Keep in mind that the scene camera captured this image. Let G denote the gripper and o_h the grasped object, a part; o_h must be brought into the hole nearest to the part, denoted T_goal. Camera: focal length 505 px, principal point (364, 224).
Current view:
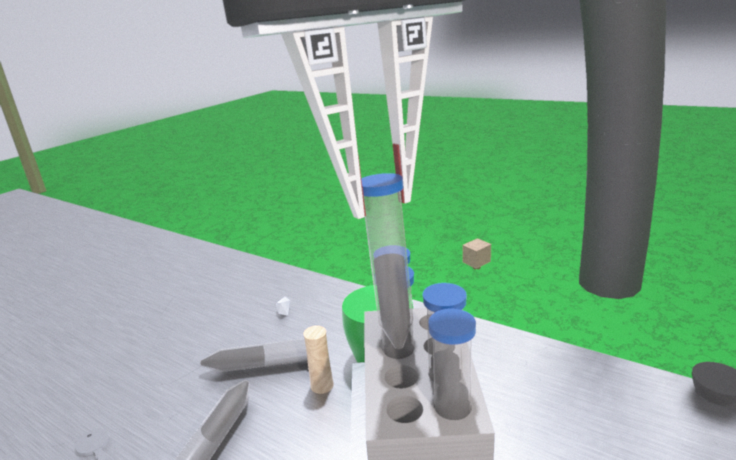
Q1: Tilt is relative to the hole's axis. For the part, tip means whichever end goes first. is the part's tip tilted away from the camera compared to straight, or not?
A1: no

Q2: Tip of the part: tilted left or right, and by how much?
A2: Right by 3°

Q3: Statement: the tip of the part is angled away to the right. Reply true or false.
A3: true
